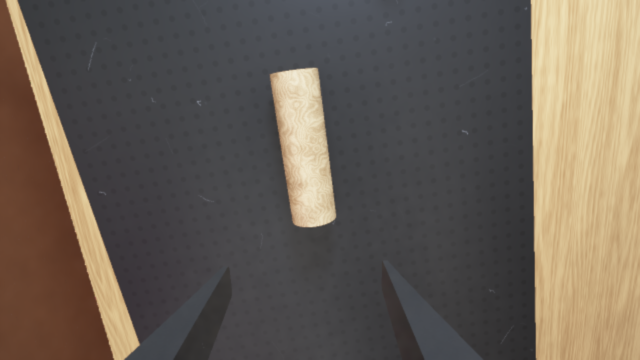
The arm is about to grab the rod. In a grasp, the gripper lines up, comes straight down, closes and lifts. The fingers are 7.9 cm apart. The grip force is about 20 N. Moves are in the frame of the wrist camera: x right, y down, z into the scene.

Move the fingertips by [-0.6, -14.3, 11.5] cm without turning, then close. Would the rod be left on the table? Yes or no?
No

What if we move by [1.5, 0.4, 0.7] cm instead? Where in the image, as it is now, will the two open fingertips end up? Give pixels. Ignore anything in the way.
[262, 284] and [408, 279]

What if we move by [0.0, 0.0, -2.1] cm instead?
[218, 293] and [390, 287]
